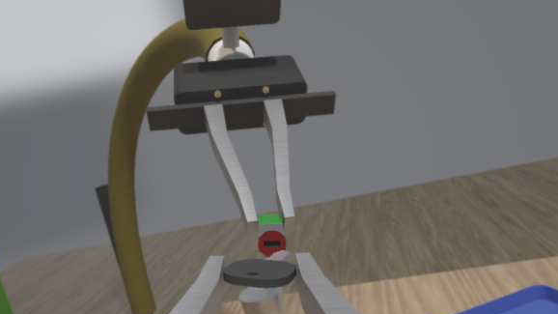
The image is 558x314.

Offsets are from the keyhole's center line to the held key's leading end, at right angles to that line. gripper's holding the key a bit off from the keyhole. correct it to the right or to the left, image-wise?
to the left
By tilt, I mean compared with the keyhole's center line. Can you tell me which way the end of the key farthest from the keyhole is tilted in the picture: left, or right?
Left
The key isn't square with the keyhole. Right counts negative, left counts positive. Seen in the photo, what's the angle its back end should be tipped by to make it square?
-19°
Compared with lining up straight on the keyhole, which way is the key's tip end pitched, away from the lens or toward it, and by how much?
Away from the lens, 9°
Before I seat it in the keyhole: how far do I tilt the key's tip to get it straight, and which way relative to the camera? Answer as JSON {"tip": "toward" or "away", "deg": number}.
{"tip": "toward", "deg": 9}
